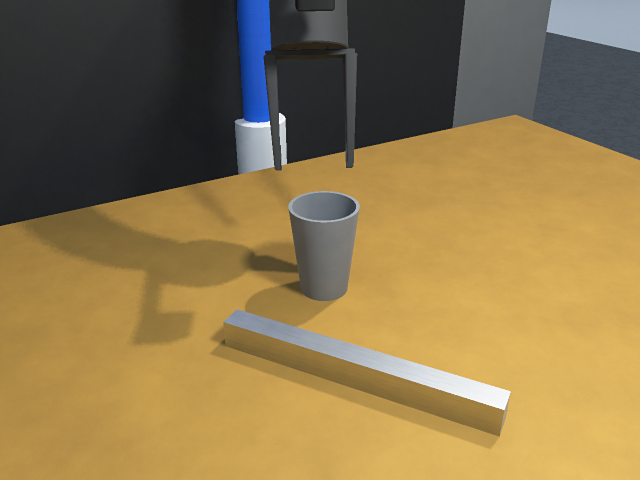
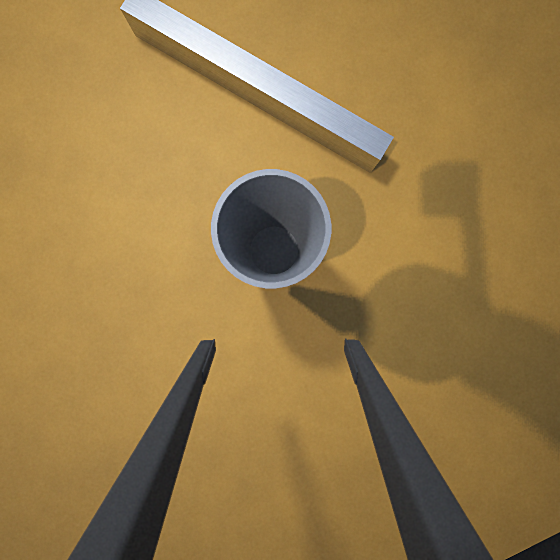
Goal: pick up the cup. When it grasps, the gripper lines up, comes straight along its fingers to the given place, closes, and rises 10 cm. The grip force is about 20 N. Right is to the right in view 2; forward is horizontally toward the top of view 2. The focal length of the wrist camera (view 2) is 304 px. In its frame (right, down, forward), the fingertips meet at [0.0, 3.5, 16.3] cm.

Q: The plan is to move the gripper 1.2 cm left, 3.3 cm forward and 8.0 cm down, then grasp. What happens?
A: The fingers miss it, and close on air.

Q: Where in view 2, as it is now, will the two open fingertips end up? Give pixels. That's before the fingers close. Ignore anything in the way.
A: [221, 286] and [307, 286]

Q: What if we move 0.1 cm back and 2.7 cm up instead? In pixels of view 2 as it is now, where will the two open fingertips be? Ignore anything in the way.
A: [203, 357] and [356, 357]

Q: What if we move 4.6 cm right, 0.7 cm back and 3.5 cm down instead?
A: [296, 346] and [403, 346]

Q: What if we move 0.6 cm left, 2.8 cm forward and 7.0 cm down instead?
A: [227, 292] and [316, 292]

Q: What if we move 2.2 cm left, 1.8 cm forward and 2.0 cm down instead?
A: [186, 309] and [300, 308]

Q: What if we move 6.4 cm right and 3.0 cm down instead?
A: [326, 336] and [435, 336]

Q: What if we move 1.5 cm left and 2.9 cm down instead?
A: [201, 336] and [310, 335]

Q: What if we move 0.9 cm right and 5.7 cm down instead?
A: [245, 331] and [340, 330]

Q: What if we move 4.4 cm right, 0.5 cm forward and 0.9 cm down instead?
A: [296, 333] and [417, 332]
